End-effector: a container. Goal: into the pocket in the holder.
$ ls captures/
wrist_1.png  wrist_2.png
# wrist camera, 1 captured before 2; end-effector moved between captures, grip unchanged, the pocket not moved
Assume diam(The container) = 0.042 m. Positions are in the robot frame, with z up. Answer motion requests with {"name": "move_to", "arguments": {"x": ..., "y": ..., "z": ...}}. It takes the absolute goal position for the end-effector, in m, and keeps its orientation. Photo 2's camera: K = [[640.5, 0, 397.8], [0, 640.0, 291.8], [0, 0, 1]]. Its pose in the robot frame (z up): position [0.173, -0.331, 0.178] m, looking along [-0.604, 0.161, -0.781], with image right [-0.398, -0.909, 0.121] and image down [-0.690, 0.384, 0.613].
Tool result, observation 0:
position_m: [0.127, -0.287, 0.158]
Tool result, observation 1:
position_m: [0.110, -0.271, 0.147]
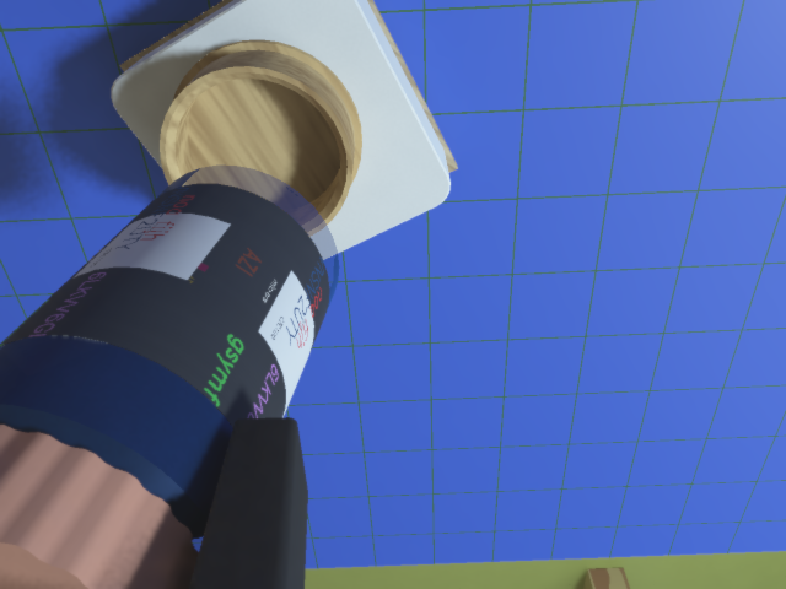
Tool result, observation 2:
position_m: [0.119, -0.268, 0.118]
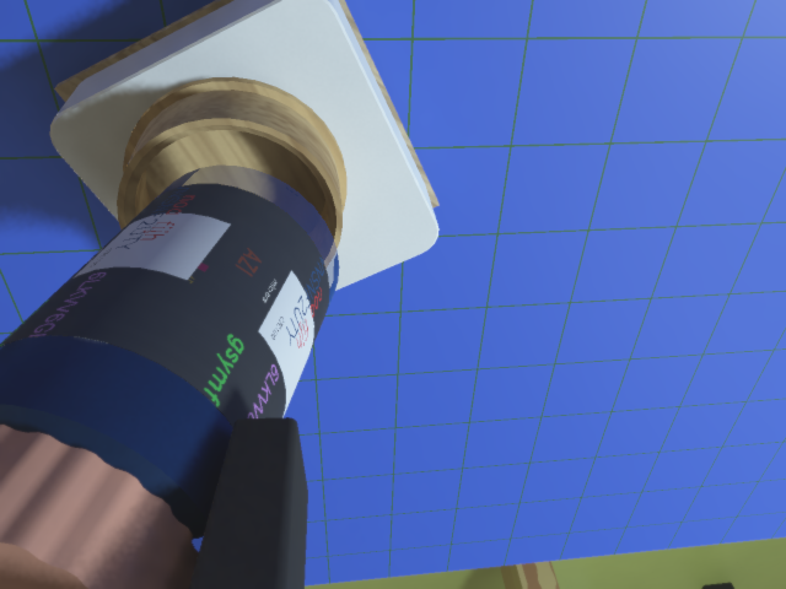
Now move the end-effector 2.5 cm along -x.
{"name": "move_to", "arguments": {"x": 0.094, "y": -0.268, "z": 0.118}}
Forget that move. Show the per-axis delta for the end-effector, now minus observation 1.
[0.009, 0.003, -0.029]
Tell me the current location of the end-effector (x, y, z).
[0.119, -0.268, 0.118]
